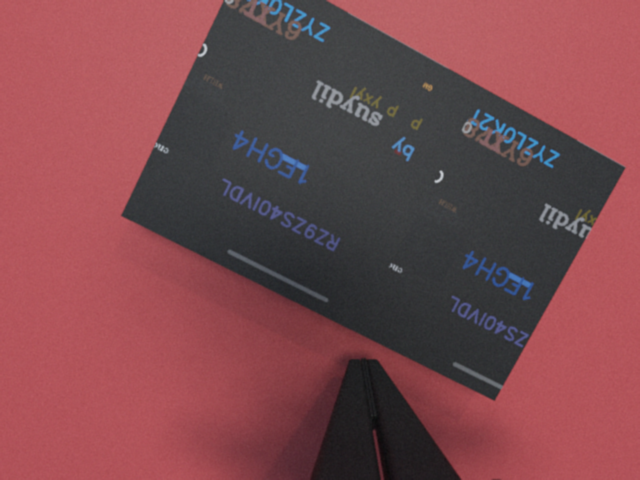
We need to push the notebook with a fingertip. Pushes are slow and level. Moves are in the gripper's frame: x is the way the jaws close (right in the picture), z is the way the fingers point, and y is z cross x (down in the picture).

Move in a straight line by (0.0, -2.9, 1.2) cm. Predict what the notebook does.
It slides along with almost no turn.

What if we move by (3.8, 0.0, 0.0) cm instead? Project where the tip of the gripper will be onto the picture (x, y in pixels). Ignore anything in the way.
(473, 363)
